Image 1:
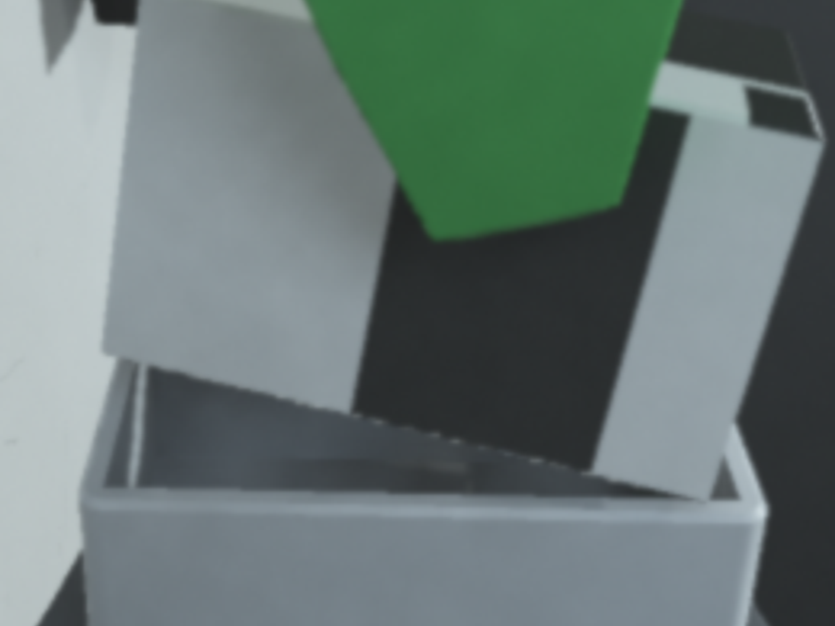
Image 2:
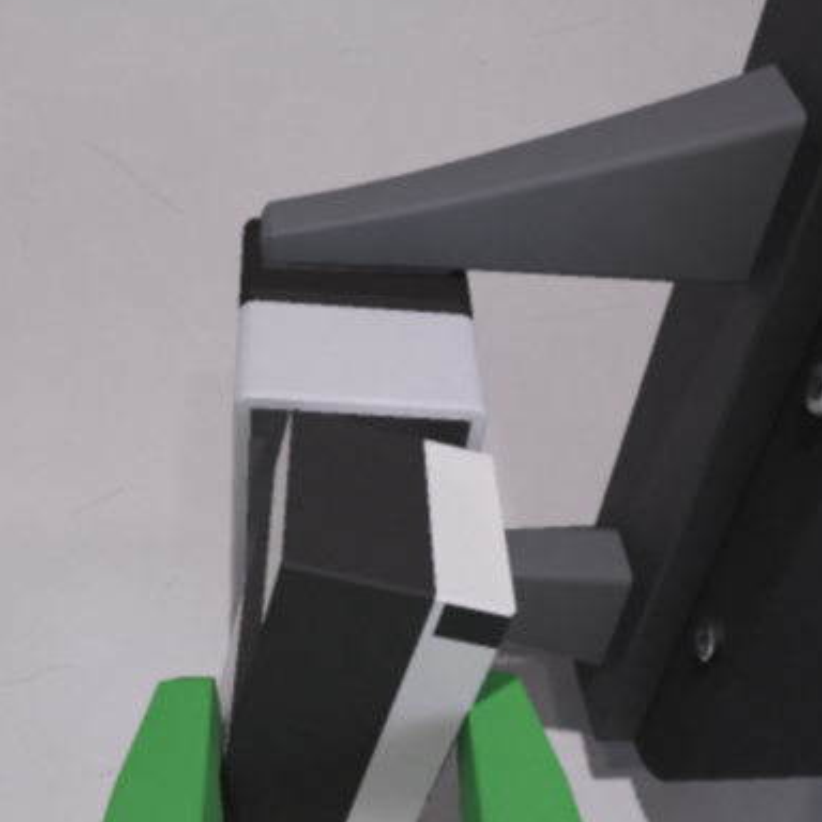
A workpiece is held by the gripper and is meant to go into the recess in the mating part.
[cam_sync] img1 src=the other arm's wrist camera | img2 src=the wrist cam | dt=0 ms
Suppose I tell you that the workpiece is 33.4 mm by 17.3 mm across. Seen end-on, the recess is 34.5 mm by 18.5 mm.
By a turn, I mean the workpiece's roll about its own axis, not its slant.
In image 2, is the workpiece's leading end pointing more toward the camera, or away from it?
Away
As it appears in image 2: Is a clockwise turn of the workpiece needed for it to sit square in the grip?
No
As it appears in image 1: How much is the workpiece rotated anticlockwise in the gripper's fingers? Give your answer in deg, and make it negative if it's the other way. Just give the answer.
-16
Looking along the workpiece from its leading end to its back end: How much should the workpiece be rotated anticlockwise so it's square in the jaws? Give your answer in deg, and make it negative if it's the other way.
-16
